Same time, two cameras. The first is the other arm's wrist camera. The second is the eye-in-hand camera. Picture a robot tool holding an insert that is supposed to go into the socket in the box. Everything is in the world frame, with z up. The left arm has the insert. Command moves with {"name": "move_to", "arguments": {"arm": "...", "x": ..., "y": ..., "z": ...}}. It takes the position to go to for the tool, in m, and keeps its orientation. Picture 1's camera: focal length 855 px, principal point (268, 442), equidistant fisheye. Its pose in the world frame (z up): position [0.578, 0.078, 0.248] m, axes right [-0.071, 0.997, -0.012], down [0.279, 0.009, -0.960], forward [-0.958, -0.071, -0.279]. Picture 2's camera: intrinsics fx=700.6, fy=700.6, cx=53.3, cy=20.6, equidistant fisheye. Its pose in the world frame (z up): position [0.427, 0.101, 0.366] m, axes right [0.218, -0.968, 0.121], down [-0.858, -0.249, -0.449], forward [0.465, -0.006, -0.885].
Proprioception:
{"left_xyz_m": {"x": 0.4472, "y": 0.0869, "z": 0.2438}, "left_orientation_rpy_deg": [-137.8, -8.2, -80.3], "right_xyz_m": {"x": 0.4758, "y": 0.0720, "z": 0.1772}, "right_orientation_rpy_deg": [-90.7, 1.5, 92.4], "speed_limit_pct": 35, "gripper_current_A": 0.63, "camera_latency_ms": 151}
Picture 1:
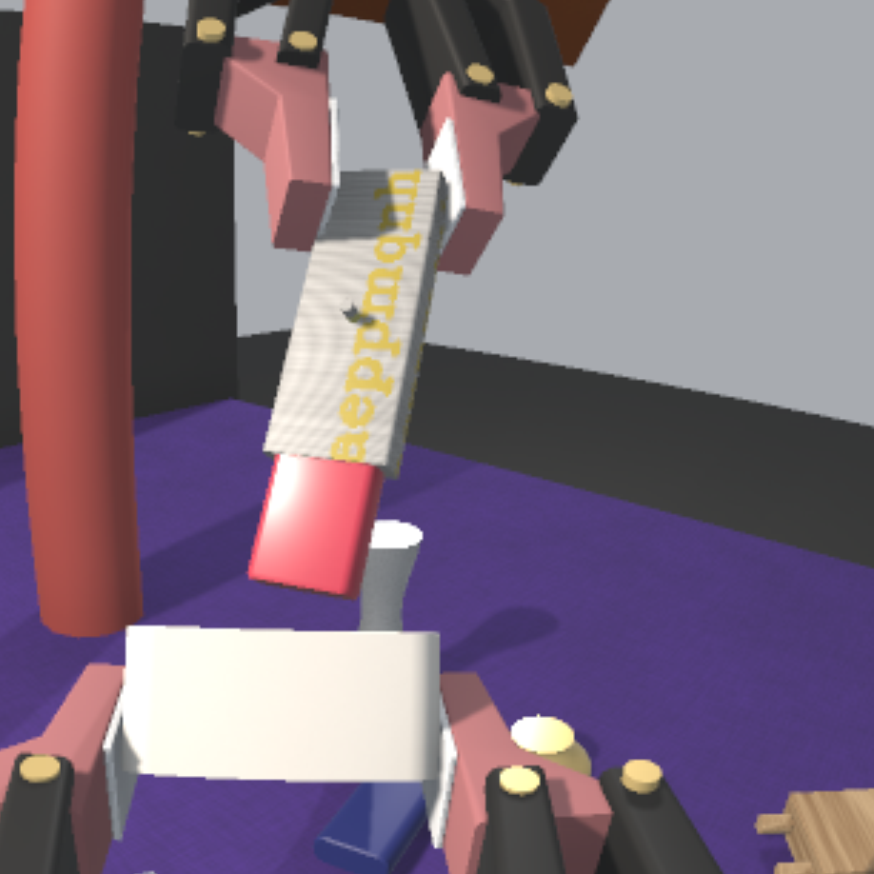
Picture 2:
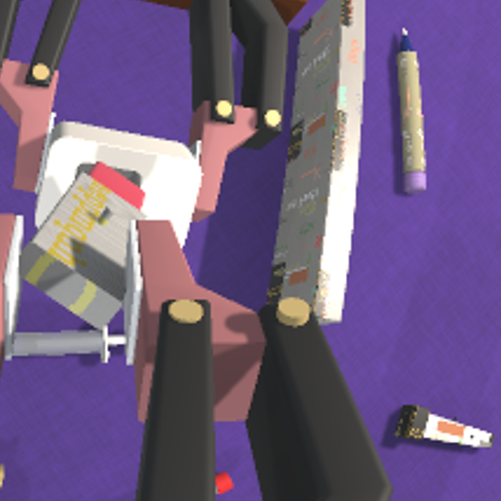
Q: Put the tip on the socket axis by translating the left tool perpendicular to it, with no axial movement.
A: {"name": "move_to", "arguments": {"arm": "left", "x": 0.4460, "y": 0.0884, "z": 0.2430}}
